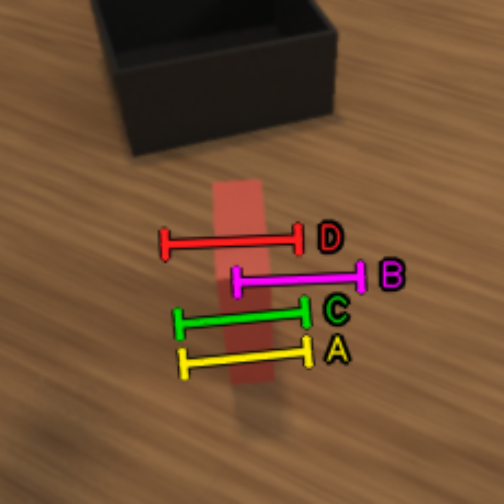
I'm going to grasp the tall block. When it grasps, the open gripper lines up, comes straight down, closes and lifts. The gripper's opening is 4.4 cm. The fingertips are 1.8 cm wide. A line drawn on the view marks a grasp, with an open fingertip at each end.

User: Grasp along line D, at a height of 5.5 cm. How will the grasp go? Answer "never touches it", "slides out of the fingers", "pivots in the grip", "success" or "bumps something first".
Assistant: success
